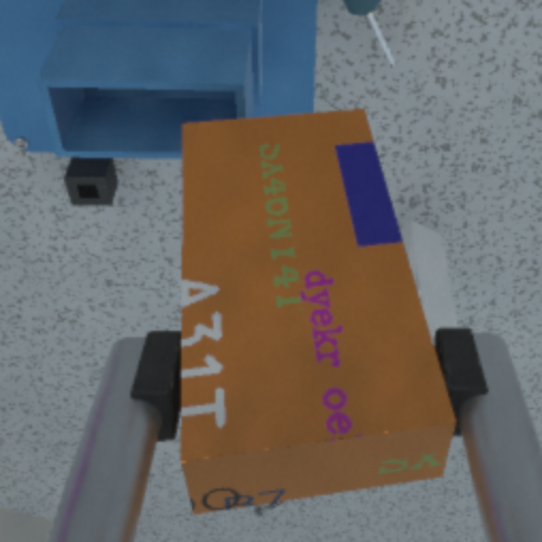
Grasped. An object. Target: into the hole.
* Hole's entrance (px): [146, 121]
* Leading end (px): [276, 145]
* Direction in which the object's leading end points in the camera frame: [-0.15, -0.63, 0.76]
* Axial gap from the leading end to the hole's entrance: 8 mm
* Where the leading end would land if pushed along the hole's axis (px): [277, 127]
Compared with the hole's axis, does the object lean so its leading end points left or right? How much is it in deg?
8° left
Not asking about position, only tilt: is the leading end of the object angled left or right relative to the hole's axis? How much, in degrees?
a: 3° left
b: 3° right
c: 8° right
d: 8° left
d
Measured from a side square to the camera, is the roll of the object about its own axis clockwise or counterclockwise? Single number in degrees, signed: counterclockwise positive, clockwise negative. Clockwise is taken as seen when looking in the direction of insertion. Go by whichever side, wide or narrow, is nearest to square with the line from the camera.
-4
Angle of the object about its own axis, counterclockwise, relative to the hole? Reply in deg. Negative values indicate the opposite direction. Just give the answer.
1
